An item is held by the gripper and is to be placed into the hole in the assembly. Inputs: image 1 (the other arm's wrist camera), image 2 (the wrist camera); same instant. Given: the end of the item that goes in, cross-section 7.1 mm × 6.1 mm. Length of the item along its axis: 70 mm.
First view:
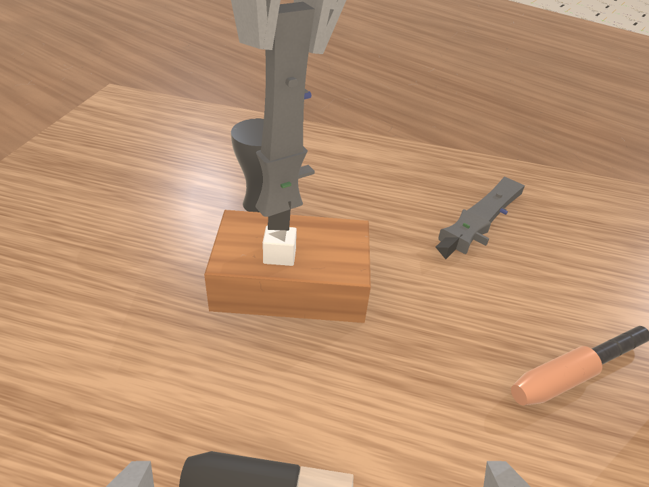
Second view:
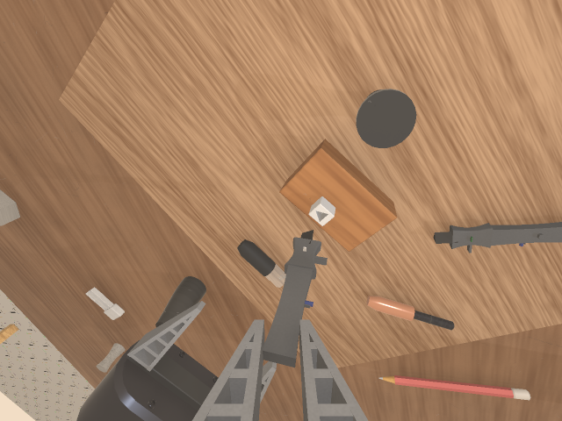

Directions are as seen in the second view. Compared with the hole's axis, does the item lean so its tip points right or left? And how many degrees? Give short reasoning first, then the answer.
Tip at (309, 234)
50 mm back along its center line: (290, 309)
If it were straight, that would be at (288, 305)
The difference has a component of 3.4 px right
At about 2.59 px/mm, that's 3.4 / 2.59 = 1.3 mm
Its rear end leans asin(1.3 / 50) = 1° that way, so its tip points left
Final answer: 1° left

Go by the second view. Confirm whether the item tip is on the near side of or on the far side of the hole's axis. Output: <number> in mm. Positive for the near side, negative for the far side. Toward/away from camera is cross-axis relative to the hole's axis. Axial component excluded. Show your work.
The second view: tip at (309, 234), hole at (321, 215)
The first view: tip at (278, 226), hole at (279, 234)
Let g be the gap along the axis, d the offset away from the second view's camera, and s the offset to the right in the second view
s ≈ -3.6 mm
In the second view it looks 11.4 mm out along the axis: 0.51 g + 0.86 d + 0.02 s = 11.4
In the first view it looks 2.8 mm out along the axis: 0.76 g - 0.6 d + 0.26 s = 2.8
Solving: g = 10.5 mm, d = 7.1 mm
Final answer: -7.1

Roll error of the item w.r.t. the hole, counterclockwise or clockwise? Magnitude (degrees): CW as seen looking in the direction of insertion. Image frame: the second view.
36° counterclockwise

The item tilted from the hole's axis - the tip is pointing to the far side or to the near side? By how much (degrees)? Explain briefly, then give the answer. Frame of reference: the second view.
Tip at (309, 234)
50 mm back along its center line: (290, 309)
If it were straight, that would be at (288, 305)
The difference has a component of 2.6 px to the far side
At about 1.72 px/mm, that's 2.6 / 1.72 = 1.5 mm
Its rear end leans asin(1.5 / 50) = 2° that way, so its tip points to the near side
Final answer: 2° to the near side
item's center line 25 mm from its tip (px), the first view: (281, 163)
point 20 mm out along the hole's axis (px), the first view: (280, 188)
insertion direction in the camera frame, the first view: [-0.06, 0.75, 0.66]
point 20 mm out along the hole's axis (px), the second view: (316, 235)
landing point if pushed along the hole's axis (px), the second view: (312, 224)
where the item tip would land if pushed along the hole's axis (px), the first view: (278, 249)
